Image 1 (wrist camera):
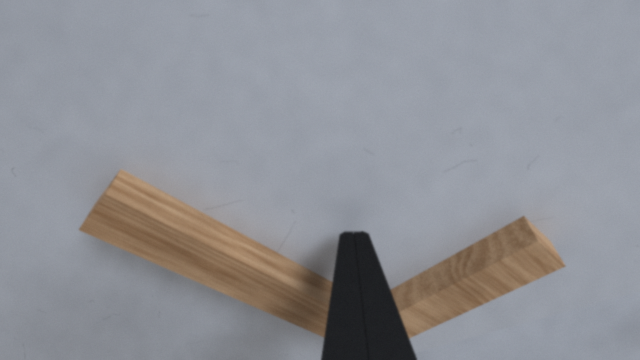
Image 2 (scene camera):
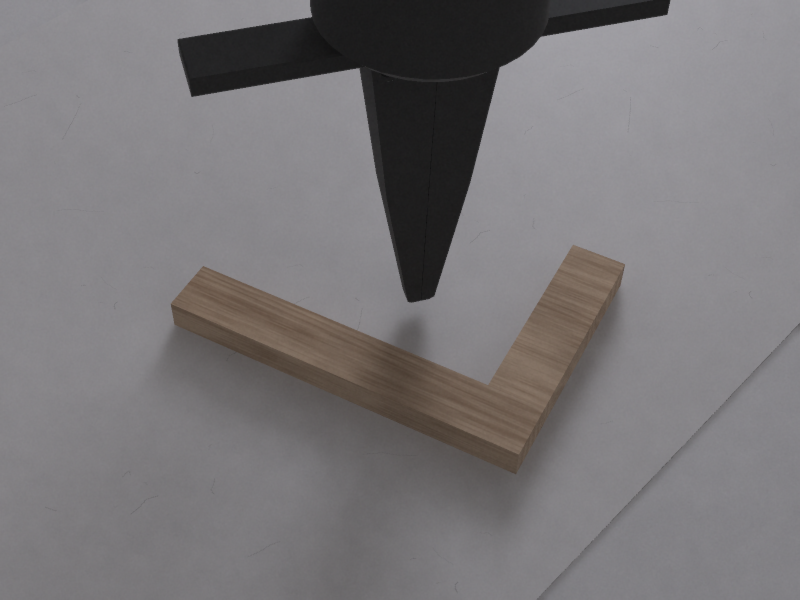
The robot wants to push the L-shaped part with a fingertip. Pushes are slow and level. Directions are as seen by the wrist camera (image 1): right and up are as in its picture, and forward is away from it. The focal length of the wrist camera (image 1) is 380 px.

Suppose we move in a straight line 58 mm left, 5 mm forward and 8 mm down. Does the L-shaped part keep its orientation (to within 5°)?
No.

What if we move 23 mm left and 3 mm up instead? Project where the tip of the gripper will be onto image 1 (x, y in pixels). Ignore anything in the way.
(283, 227)
